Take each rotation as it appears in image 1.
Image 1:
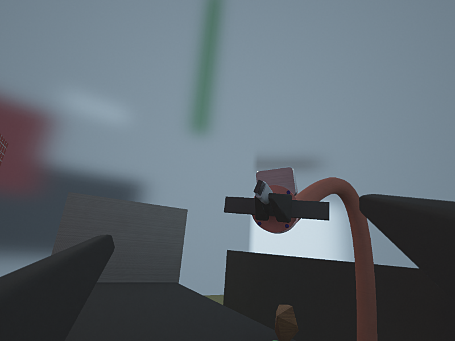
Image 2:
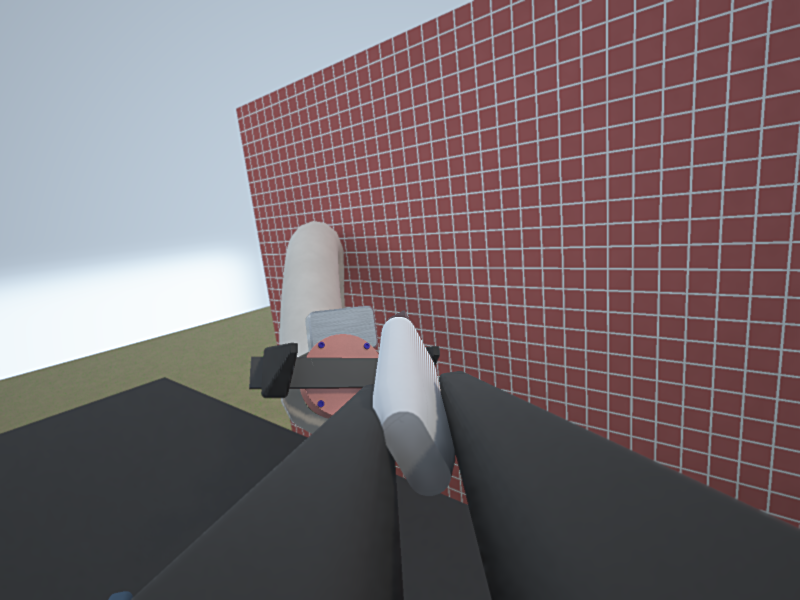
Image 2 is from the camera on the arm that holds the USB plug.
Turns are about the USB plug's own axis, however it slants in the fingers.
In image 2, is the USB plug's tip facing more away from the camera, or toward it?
Away
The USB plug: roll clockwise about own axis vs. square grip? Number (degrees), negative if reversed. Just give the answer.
19
